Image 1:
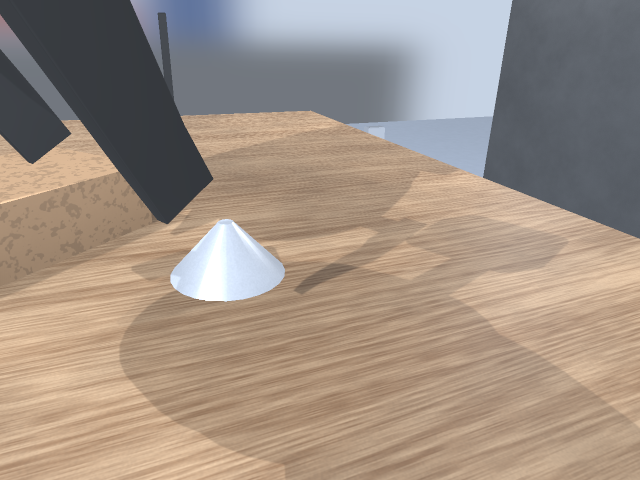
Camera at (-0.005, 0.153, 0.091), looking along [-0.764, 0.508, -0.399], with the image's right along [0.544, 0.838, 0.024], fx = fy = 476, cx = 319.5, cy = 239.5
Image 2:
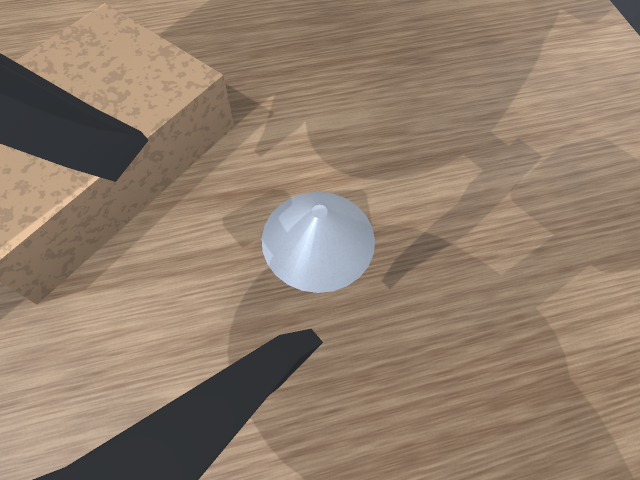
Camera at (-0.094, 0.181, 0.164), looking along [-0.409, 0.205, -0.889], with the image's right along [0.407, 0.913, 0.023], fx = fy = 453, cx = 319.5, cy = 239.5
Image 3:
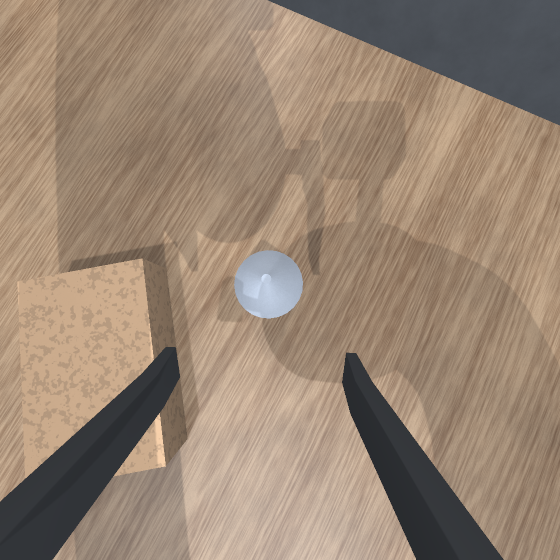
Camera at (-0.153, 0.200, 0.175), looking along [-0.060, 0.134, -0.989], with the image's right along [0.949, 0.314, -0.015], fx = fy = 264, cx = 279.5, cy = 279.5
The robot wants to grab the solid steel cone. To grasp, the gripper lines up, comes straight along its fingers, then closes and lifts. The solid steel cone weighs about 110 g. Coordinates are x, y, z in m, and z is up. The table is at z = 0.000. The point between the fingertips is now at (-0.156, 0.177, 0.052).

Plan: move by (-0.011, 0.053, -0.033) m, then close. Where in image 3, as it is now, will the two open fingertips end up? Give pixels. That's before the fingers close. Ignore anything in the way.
(215, 262) and (339, 265)

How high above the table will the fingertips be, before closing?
0.019 m

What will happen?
It slips out of the fingers as they lift.

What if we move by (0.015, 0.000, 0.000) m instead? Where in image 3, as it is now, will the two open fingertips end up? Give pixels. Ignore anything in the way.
(208, 373) and (375, 379)

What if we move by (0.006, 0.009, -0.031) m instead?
(215, 342) and (346, 346)

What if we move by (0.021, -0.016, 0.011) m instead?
(201, 422) and (390, 429)
